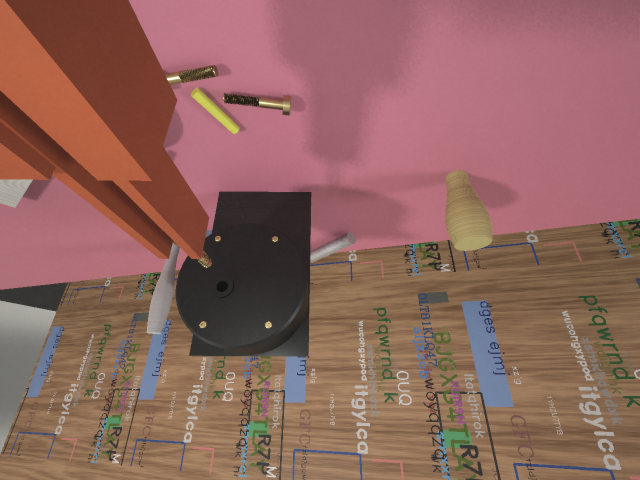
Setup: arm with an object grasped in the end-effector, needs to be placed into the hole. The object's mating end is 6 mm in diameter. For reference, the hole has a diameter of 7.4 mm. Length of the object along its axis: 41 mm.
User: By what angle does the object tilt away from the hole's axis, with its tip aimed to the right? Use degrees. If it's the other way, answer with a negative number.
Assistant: -0.2
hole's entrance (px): (222, 286)
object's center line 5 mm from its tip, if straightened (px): (204, 259)
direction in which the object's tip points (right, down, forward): [-0.02, 0.44, 0.90]
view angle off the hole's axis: 24.1°
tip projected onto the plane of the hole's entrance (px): (215, 271)
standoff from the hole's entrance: 15 mm

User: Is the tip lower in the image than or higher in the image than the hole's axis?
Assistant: higher
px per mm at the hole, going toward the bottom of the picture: 1.5

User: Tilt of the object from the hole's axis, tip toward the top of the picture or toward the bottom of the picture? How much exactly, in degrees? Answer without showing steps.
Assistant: 0.4° down
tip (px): (207, 263)
